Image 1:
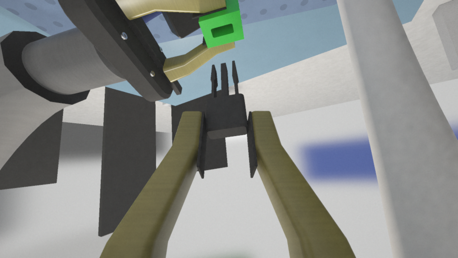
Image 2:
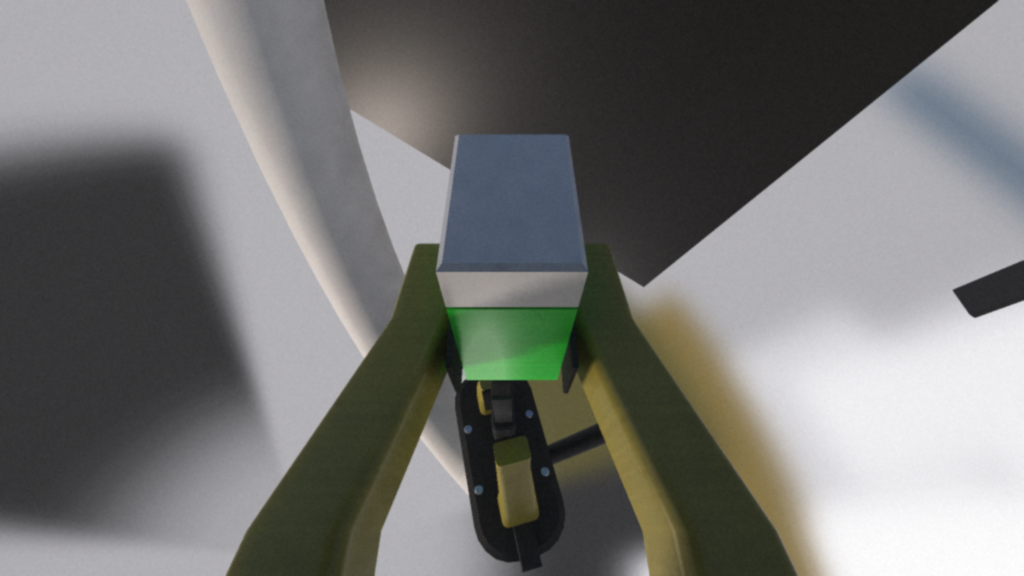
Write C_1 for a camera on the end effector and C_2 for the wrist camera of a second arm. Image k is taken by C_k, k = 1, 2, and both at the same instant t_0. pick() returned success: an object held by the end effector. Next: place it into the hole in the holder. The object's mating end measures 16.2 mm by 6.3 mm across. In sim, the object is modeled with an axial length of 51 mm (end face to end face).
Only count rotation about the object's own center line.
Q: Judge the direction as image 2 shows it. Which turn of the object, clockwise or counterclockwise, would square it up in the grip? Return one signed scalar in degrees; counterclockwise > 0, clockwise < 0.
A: 11
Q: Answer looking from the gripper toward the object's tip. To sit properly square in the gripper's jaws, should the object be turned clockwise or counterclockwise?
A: clockwise
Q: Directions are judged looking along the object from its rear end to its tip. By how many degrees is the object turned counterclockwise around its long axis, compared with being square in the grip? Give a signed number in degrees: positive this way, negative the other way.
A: 11
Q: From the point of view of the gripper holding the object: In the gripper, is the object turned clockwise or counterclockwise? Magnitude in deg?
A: counterclockwise, 11°
